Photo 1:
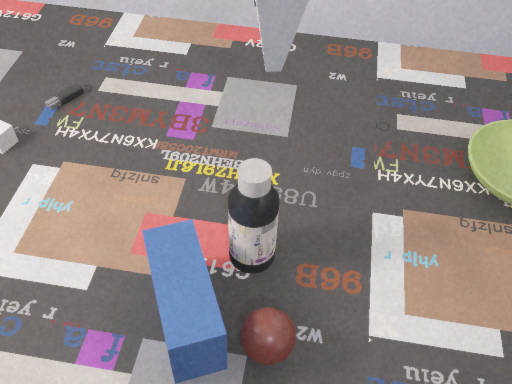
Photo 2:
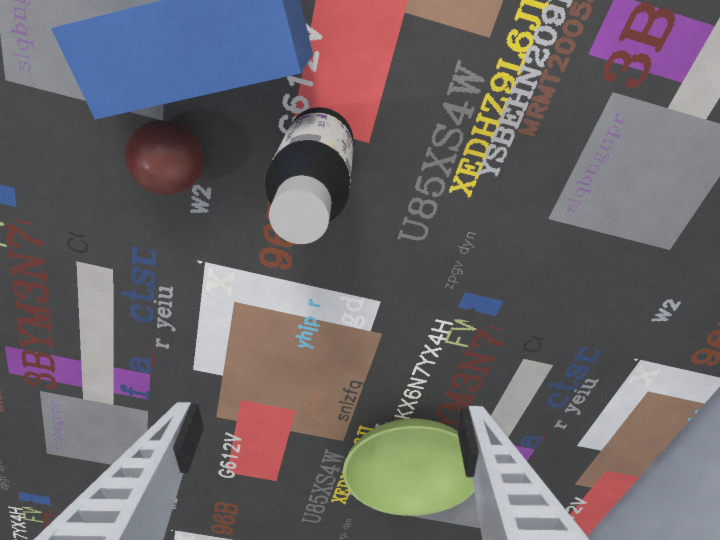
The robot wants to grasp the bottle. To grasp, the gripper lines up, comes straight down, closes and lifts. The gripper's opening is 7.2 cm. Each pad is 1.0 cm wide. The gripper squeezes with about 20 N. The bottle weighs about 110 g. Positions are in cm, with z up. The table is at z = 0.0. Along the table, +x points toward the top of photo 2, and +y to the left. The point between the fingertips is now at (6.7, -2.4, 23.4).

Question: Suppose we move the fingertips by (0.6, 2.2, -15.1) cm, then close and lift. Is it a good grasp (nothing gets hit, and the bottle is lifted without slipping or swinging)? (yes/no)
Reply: yes

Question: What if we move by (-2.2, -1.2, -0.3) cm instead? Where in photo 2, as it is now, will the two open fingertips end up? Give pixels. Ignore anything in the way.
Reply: (253, 458) and (488, 461)

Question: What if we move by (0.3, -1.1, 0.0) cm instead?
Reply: (240, 408) and (500, 412)
